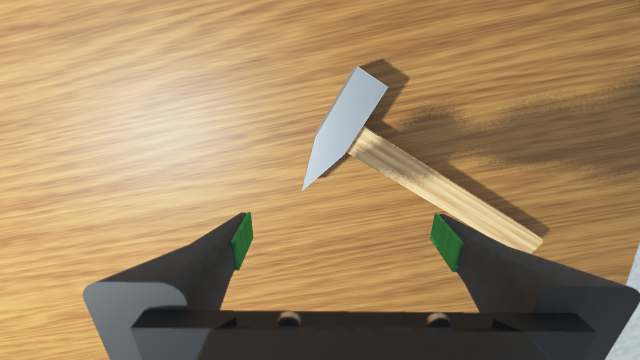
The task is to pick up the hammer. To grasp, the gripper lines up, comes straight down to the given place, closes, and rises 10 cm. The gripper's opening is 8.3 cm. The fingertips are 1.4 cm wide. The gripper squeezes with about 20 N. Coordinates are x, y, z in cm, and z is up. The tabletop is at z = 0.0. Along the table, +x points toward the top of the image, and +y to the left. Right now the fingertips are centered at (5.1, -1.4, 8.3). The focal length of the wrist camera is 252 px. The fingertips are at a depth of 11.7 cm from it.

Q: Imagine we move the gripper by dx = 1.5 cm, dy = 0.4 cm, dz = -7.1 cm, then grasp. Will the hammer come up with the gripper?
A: No

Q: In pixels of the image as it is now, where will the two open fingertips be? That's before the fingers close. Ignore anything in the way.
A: (269, 153) and (387, 154)

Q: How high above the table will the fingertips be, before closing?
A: 1.3 cm

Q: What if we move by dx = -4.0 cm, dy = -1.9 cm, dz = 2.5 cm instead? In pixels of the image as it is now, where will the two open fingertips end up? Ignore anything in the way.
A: (291, 336) and (485, 338)

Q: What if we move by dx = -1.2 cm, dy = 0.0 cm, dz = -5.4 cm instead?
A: (274, 198) and (396, 199)
